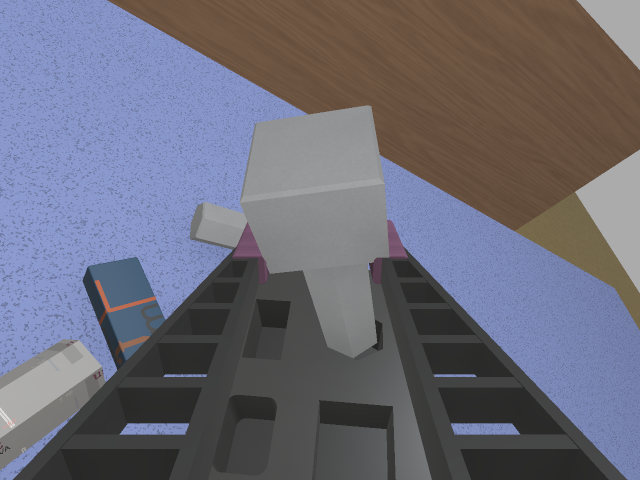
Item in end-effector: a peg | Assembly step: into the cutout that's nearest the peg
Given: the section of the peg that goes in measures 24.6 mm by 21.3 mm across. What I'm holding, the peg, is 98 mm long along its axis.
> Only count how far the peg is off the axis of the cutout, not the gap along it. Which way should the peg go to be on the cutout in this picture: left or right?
right

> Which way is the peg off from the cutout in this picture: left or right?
left

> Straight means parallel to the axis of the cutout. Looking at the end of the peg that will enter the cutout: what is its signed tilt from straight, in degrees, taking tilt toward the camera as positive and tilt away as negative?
-4°

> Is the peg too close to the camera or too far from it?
Too close

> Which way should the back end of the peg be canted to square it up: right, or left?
It should be canted right.

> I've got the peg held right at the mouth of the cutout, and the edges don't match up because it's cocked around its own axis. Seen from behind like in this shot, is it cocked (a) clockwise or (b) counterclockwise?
b

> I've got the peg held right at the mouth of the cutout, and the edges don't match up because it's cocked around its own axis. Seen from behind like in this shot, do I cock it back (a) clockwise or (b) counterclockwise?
a
